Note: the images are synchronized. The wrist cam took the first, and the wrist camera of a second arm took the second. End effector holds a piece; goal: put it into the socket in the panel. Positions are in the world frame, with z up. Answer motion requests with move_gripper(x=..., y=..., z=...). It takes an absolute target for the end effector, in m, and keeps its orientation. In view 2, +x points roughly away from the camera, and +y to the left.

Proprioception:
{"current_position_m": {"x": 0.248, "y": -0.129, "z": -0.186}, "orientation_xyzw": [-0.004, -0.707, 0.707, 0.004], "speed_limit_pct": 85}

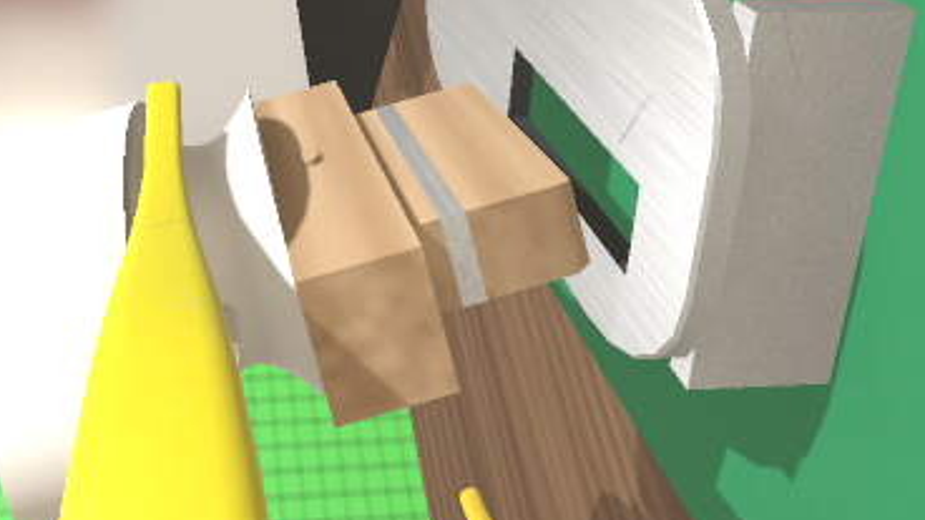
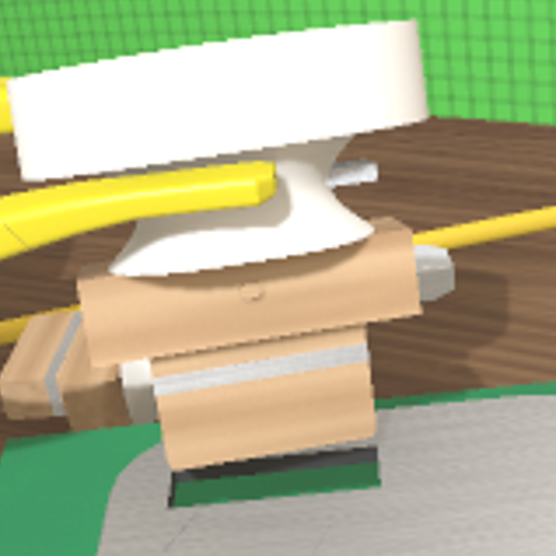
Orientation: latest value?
[-0.004, -0.707, 0.707, 0.004]
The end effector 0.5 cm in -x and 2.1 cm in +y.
move_gripper(x=0.243, y=-0.108, z=-0.186)
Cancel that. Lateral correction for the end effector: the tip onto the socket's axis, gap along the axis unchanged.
move_gripper(x=0.246, y=-0.129, z=-0.186)
